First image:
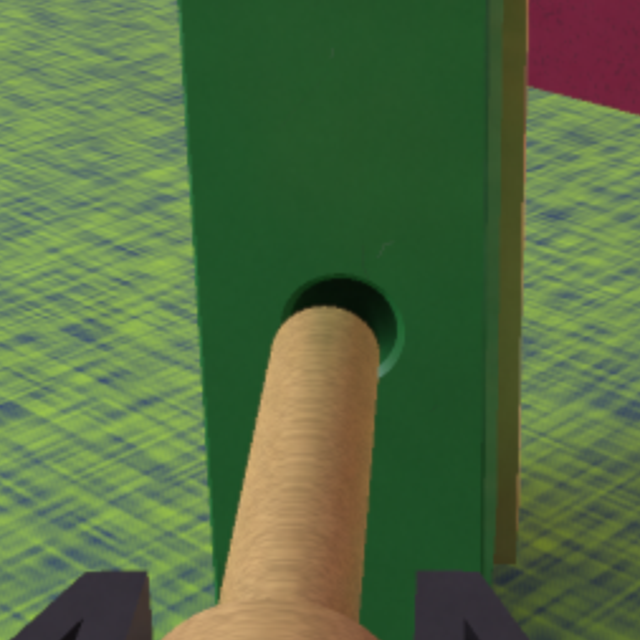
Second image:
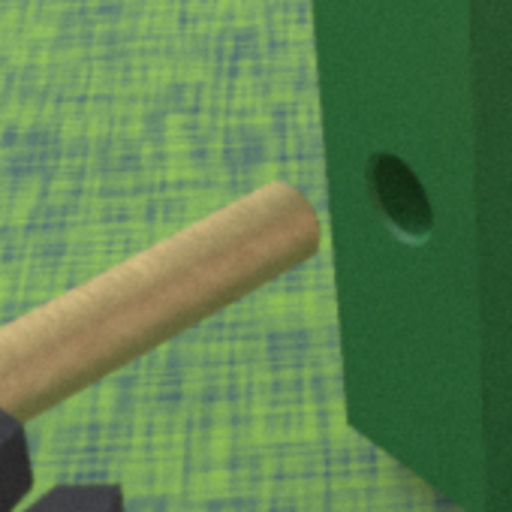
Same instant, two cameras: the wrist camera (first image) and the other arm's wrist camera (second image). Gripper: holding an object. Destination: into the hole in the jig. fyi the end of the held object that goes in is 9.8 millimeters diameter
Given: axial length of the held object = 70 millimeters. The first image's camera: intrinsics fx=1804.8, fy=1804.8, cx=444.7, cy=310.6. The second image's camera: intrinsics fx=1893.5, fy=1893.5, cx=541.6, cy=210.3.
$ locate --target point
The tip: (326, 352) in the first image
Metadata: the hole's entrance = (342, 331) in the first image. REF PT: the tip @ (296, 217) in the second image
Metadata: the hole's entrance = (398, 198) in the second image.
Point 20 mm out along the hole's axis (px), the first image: (316, 425)
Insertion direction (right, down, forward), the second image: [0.71, -0.40, 0.57]
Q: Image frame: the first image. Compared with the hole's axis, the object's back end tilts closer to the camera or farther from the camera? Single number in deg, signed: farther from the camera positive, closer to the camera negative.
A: -2
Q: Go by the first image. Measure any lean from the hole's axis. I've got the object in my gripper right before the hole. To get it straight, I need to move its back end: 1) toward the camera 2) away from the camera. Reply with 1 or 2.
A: 2
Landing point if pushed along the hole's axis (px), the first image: (345, 283)
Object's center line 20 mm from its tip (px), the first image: (311, 456)
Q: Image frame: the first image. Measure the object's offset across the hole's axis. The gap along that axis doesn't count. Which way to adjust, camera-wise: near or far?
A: Far.
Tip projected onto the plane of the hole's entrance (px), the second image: (398, 164)
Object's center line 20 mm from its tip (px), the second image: (159, 293)
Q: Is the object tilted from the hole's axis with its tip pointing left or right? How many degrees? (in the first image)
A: 3° left
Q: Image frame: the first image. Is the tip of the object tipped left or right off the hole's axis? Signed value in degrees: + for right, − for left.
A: -3
